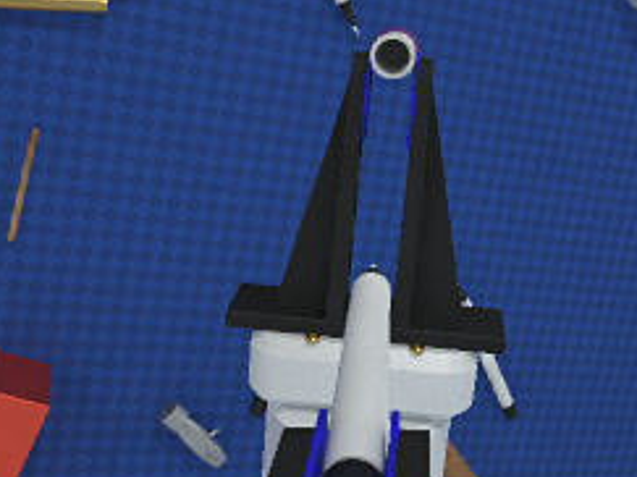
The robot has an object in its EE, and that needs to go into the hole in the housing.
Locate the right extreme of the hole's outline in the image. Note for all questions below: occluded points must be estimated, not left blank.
[410, 56]
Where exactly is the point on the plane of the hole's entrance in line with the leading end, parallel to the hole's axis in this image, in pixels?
[376, 247]
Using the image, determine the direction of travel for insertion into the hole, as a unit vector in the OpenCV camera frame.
[0.00, -0.15, 0.99]
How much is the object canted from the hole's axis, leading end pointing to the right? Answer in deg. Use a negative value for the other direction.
-1.5
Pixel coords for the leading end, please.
[373, 266]
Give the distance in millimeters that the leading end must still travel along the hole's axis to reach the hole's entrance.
Hard to tell when looking along the axis: roughly 8 to 34 mm. A look from the side would help.
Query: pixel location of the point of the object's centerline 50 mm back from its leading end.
[367, 328]
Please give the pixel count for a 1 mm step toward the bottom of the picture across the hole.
3.5
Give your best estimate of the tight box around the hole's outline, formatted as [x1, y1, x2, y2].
[374, 38, 410, 74]
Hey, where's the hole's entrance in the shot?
[392, 56]
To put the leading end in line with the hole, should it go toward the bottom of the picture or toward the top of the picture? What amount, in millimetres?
Up, 56.8 mm
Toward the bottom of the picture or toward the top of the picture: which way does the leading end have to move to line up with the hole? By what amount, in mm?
Up, 56.8 mm
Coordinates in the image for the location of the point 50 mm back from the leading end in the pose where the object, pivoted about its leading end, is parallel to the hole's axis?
[361, 329]
